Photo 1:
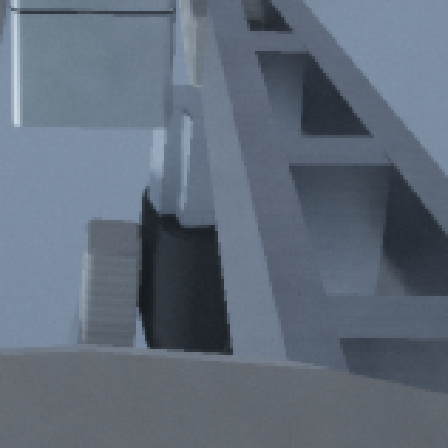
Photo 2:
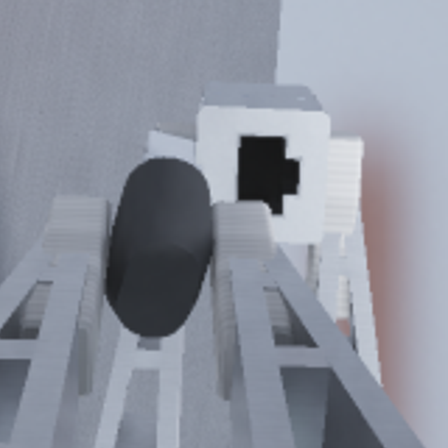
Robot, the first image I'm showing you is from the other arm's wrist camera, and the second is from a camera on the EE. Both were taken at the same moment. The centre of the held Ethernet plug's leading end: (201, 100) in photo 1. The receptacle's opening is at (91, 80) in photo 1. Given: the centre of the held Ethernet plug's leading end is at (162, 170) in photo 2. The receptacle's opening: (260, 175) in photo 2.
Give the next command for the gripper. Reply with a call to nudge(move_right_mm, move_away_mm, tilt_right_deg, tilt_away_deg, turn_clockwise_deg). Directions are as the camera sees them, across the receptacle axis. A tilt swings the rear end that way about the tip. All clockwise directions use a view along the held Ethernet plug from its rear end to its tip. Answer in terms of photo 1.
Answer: nudge(-14.6, -1.5, 3, 12, -14)
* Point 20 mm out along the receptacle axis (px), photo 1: (90, 203)
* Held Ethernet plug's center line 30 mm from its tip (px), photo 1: (182, 307)
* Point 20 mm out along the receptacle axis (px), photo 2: (265, 204)
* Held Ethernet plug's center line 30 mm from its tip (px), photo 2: (158, 266)
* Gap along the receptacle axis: 3.4 mm
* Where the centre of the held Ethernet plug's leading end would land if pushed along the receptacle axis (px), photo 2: (163, 166)
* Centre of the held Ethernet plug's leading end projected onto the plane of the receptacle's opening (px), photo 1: (202, 78)
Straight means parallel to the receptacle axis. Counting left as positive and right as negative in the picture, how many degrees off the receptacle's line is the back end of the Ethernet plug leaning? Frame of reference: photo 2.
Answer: -3°
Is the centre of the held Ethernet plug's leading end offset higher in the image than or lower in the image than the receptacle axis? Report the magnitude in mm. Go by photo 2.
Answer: Higher, 1.3 mm
